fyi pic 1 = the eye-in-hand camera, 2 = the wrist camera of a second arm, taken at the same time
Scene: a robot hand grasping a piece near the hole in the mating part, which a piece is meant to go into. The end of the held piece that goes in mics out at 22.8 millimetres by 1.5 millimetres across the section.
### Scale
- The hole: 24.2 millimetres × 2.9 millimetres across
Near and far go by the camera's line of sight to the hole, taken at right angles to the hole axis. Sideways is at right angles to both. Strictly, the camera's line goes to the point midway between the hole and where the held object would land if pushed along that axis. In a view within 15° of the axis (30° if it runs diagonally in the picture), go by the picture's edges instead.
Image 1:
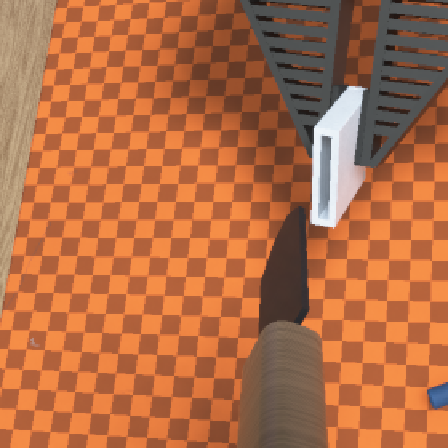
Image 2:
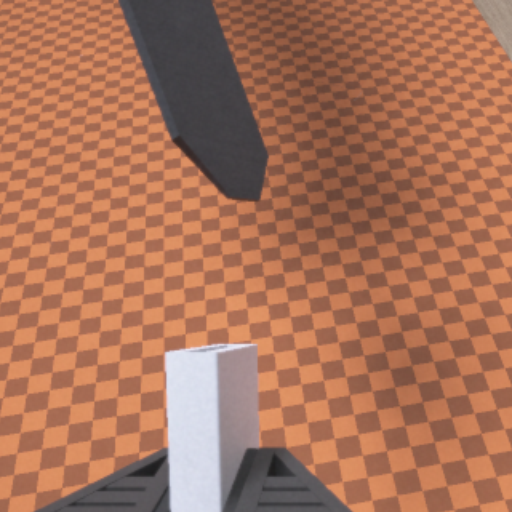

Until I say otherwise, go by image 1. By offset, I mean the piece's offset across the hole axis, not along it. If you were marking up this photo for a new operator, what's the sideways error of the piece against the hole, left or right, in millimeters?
Left, 1 mm
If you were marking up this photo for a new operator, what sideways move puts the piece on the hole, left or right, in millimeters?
Right, 1 mm
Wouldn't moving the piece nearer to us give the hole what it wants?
Yes
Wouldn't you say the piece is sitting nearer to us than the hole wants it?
No
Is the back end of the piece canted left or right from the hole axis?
right
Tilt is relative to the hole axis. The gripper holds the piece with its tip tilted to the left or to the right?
The tip is tilted to the left.
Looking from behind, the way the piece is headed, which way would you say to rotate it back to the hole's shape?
Counterclockwise.
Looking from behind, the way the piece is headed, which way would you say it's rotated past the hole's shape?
Clockwise.
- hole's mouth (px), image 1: (324, 179)
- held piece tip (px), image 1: (282, 228)
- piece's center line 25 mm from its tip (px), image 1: (281, 287)
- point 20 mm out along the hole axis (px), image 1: (299, 213)
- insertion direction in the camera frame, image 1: [0.34, -0.53, 0.77]
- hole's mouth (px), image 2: (218, 347)
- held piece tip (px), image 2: (244, 199)
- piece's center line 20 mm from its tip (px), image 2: (196, 71)
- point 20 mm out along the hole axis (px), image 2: (214, 211)
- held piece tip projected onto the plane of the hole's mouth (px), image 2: (247, 346)
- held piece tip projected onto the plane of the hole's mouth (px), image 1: (311, 188)
